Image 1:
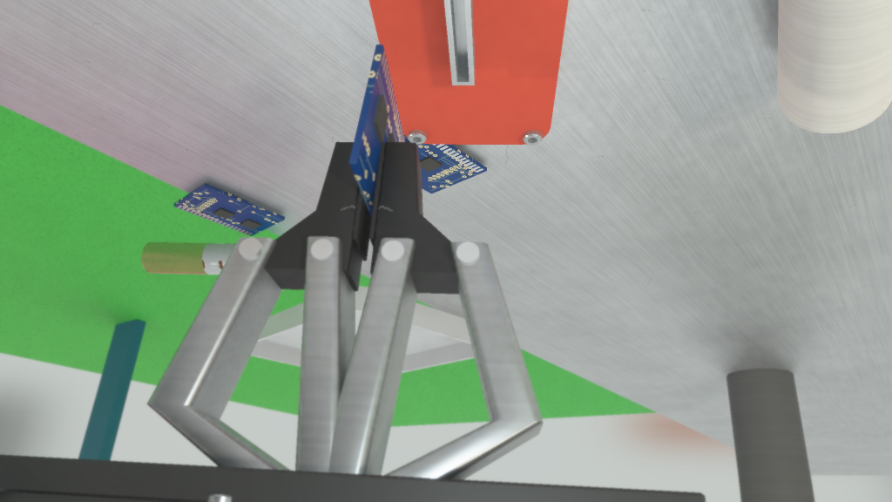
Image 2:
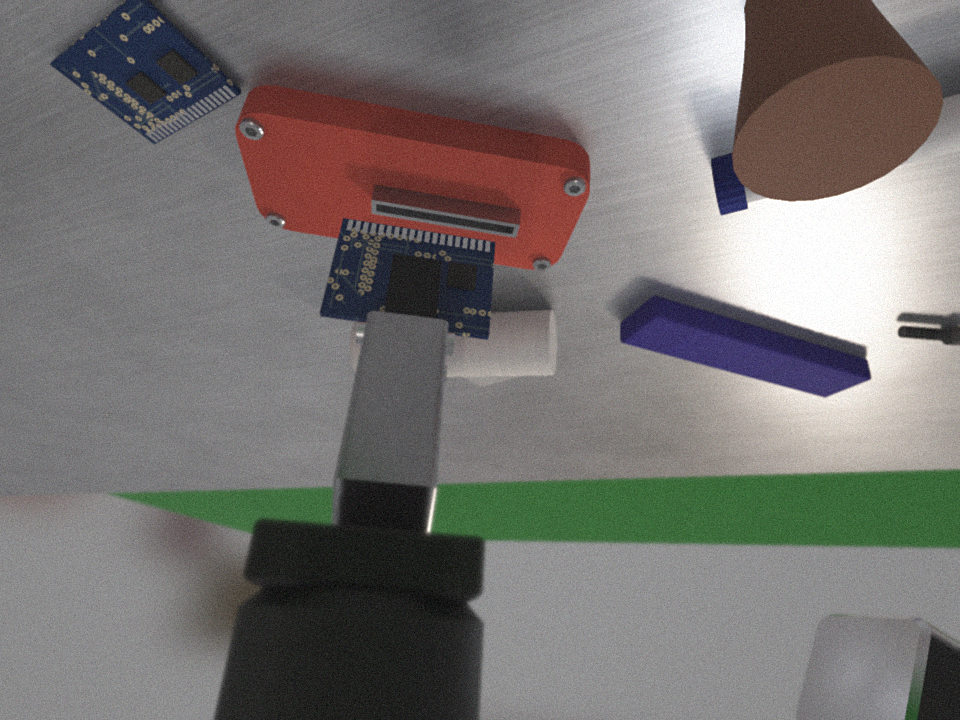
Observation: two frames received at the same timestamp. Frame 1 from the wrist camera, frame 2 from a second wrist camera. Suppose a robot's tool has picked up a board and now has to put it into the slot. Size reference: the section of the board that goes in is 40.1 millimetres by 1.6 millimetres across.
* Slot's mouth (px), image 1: (459, 26)
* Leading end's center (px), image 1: (393, 102)
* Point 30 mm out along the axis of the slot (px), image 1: (453, 128)
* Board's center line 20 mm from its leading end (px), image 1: (379, 172)
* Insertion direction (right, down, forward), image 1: [0.06, -0.91, 0.40]
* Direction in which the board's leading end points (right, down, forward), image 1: [0.13, -0.90, 0.40]
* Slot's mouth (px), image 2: (445, 219)
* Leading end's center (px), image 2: (420, 231)
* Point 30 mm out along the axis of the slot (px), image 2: (433, 303)
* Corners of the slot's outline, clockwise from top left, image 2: (376, 203), (514, 227), (512, 234), (376, 211)
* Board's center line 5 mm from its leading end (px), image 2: (418, 246)
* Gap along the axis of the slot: 18.3 mm
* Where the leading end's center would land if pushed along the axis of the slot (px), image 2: (428, 179)
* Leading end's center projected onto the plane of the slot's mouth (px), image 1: (400, 44)
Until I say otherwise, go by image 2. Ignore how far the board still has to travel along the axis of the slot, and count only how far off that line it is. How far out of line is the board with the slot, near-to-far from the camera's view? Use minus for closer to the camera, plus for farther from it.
-15.4 mm
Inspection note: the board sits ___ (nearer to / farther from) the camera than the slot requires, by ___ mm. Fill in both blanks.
Nearer to, 15.4 mm
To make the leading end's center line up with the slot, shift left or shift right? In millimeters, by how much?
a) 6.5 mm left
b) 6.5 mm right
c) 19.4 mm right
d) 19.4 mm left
b
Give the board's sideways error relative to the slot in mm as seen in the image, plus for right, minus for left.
-6.5 mm
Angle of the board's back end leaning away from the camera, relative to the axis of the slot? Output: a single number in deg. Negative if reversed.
-4
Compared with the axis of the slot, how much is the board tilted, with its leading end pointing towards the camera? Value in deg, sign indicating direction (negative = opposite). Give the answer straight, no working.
-4
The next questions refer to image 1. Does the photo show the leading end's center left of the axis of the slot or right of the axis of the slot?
Left
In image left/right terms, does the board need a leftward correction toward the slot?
No
